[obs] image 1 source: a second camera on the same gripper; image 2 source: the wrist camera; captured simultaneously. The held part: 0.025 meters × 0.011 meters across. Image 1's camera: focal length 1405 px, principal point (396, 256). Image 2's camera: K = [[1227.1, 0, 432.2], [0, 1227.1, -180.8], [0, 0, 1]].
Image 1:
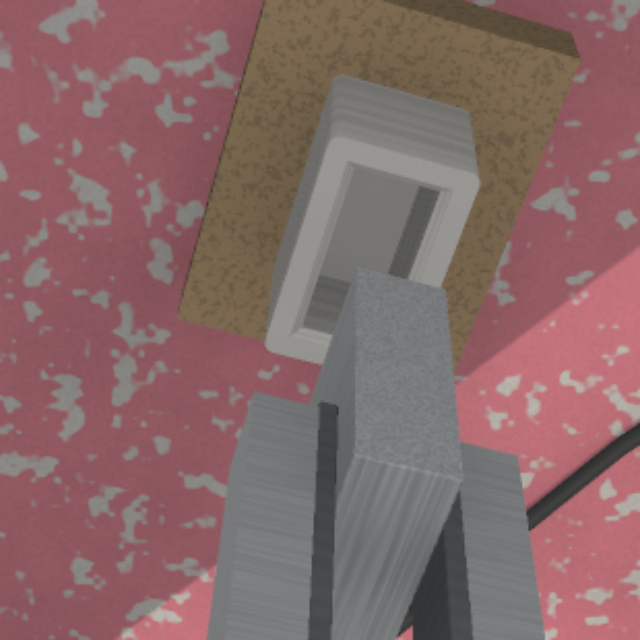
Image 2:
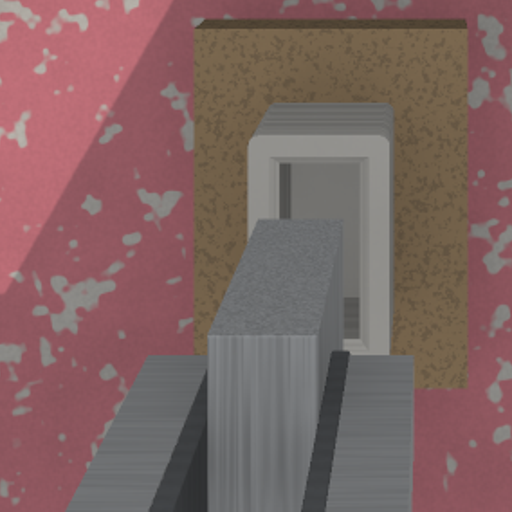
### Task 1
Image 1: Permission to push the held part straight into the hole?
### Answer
Yes. It's lined up and straight, so slide it straight in.
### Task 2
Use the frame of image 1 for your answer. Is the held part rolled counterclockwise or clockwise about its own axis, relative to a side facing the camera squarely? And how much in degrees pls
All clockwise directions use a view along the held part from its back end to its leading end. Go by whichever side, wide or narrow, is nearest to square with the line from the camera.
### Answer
17 deg clockwise
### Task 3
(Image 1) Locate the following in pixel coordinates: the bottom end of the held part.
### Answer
(370, 361)
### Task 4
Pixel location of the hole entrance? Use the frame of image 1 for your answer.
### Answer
(369, 265)
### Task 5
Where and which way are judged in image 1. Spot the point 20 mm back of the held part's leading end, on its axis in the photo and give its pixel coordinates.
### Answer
(370, 464)
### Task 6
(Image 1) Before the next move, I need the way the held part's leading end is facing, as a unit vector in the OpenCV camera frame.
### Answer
[-0.02, -0.50, 0.87]
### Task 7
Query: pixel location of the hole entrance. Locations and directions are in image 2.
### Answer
(318, 254)
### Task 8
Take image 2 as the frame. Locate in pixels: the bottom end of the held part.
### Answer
(301, 316)
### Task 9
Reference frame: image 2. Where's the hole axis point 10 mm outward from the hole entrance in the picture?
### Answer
(312, 279)
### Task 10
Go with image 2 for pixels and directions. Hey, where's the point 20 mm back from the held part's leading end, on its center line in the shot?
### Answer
(281, 388)
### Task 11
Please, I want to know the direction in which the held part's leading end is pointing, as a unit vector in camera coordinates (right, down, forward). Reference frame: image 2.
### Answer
[0.00, 0.00, 1.00]
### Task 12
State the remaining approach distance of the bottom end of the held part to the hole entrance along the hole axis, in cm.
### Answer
2.3 cm
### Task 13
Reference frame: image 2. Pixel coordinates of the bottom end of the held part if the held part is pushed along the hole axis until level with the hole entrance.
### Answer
(317, 253)
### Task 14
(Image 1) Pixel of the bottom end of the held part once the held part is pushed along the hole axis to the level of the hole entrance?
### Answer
(370, 267)
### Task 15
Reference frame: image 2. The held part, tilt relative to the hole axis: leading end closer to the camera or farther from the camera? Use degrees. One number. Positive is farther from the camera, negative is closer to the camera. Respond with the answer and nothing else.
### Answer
0
